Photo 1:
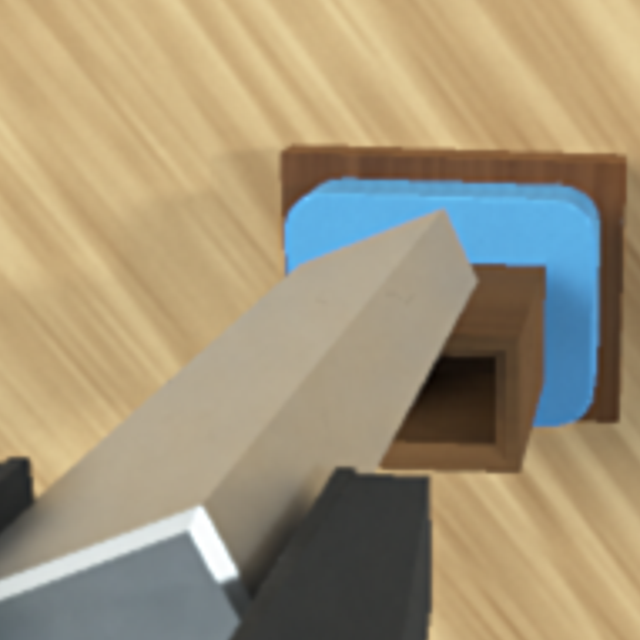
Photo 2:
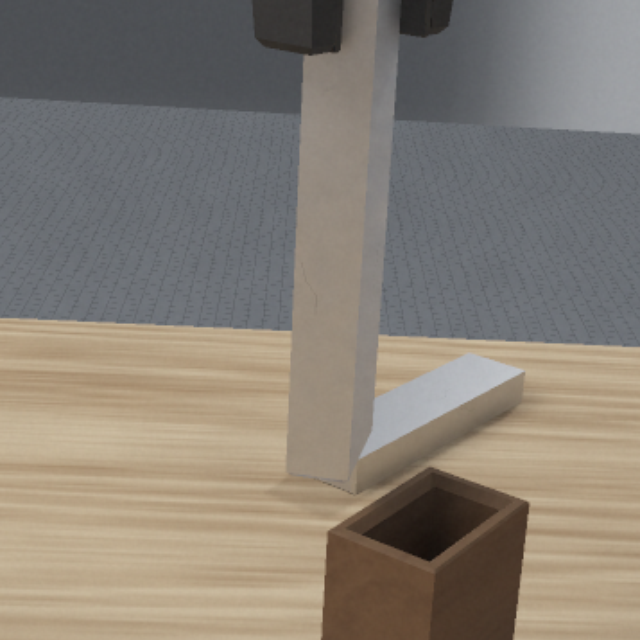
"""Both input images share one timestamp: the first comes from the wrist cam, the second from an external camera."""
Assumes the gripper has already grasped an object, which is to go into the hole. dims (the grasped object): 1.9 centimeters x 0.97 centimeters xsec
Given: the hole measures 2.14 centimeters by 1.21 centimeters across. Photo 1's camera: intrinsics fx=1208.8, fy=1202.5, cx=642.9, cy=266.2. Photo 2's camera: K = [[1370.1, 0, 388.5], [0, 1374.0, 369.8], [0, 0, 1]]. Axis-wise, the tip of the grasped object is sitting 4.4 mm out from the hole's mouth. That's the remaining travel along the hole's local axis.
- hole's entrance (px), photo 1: (409, 403)
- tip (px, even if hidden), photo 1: (389, 271)
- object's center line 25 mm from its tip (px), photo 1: (336, 336)
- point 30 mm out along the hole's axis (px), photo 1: (351, 510)
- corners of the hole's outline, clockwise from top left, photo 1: (323, 355), (493, 361), (493, 450), (327, 444)
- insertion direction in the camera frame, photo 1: [0.01, -0.26, 0.97]
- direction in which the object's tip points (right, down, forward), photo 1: [0.01, -0.26, 0.97]
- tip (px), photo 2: (330, 454)
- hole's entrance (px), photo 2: (431, 514)
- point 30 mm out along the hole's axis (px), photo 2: (448, 330)
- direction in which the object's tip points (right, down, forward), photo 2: [-0.07, 0.92, 0.38]
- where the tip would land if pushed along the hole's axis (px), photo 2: (328, 479)
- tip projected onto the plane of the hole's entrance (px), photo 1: (397, 261)
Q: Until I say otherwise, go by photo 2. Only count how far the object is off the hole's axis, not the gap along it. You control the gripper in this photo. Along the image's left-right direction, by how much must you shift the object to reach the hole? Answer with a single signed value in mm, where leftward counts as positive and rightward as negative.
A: -16 mm
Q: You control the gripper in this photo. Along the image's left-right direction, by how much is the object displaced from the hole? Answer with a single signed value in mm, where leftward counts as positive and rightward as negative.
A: +16 mm
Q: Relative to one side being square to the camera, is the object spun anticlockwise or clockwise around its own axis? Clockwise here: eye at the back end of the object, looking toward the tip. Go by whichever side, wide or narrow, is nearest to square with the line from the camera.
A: clockwise
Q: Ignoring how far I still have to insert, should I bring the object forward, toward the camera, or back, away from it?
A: I should bring it forward.
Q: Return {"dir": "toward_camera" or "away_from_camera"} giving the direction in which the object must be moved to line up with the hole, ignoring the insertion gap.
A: {"dir": "toward_camera"}
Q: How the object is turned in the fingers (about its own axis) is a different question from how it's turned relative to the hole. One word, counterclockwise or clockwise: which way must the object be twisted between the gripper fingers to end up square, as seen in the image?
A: clockwise
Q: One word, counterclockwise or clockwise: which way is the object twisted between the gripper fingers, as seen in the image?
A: counterclockwise
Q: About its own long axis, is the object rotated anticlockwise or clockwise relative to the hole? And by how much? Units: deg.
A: 23° anticlockwise
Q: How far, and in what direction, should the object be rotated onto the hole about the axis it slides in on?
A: 23 degrees clockwise
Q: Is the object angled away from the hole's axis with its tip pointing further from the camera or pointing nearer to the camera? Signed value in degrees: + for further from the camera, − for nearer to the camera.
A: 0
